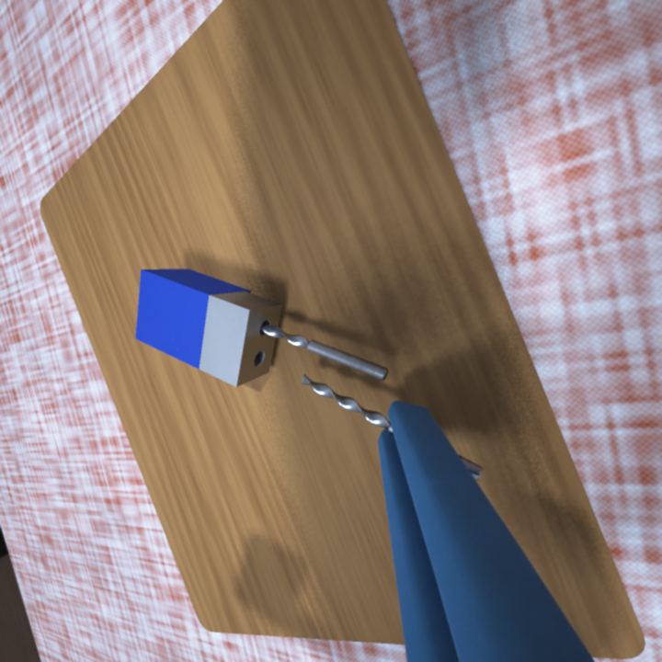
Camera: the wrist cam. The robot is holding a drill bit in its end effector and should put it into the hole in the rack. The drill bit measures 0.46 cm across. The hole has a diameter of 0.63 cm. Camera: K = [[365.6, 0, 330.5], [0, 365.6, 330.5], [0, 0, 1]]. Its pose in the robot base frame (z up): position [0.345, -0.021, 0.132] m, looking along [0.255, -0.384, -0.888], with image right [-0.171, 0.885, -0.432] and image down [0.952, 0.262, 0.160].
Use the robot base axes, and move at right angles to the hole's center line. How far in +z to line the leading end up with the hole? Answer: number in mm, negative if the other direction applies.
0.9
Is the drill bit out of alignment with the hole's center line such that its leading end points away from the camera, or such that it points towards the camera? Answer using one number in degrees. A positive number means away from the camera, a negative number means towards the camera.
4
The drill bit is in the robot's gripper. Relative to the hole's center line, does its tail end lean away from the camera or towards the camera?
towards
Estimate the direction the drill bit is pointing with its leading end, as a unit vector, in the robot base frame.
[-0.10, -0.99, -0.09]
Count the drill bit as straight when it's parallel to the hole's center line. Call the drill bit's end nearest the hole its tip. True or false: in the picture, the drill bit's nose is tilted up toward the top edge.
True
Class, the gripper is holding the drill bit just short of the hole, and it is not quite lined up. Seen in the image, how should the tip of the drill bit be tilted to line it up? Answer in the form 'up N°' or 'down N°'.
down 4°
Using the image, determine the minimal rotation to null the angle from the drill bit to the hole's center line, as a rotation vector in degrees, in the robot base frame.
[-5, 0, 2]
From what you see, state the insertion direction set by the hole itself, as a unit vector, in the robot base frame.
[-0.06, -1.00, 0.00]
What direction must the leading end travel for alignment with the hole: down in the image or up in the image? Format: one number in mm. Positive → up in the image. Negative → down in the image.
0.4
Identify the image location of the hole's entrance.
[259, 358]
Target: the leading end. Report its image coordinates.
[303, 378]
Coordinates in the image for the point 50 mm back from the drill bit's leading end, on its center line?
[421, 442]
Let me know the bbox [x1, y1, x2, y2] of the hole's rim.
[254, 351, 264, 366]
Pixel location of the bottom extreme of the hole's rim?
[256, 365]
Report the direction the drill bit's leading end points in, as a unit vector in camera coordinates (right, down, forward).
[-0.82, -0.37, 0.44]
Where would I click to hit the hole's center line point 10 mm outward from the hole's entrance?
[279, 367]
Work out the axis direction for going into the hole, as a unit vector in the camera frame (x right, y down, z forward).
[-0.87, -0.32, 0.37]
